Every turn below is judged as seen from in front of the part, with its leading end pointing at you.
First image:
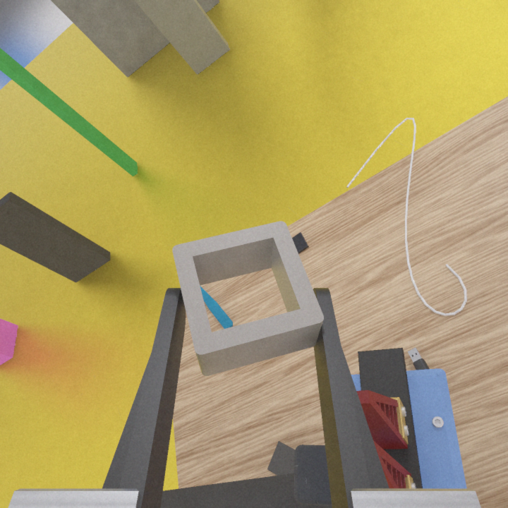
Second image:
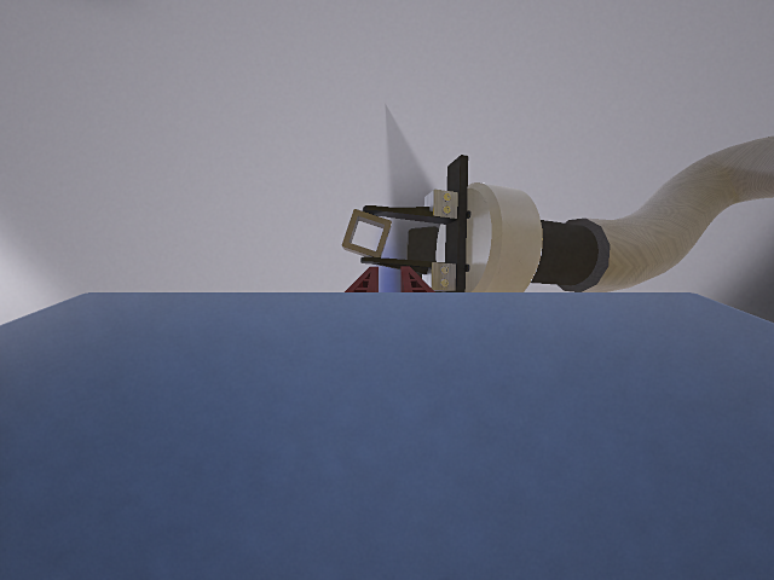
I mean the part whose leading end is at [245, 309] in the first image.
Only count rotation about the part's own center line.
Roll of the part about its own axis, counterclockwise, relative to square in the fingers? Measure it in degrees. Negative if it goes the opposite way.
-16
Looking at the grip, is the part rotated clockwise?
Yes
